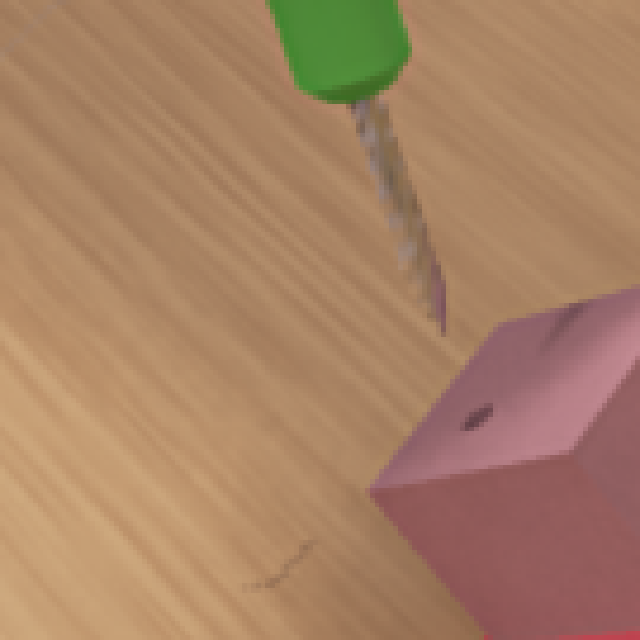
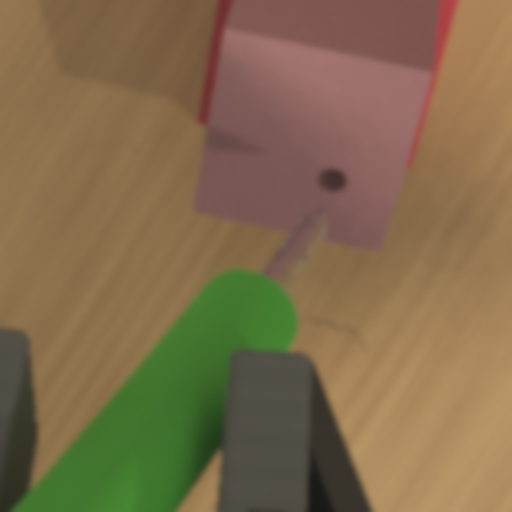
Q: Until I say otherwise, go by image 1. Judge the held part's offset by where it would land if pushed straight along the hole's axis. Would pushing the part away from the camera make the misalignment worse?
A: No
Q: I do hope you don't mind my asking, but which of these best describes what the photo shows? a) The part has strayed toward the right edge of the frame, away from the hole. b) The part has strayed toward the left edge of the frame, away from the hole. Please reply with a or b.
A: a
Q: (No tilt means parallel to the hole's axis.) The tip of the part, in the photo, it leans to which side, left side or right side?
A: left
